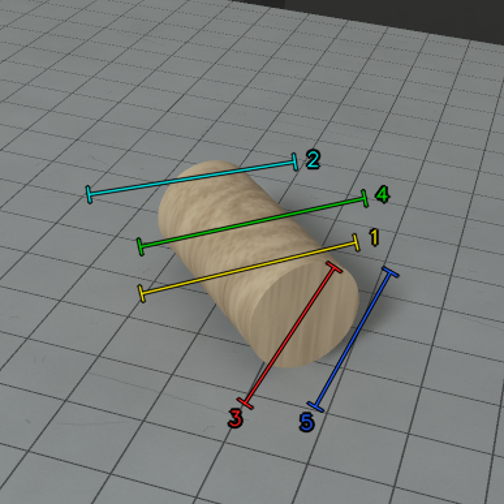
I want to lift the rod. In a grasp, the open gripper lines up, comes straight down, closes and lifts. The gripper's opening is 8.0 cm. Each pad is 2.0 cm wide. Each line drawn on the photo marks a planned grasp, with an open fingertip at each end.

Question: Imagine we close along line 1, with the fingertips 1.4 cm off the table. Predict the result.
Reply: It's held firmly, and lifts cleanly.
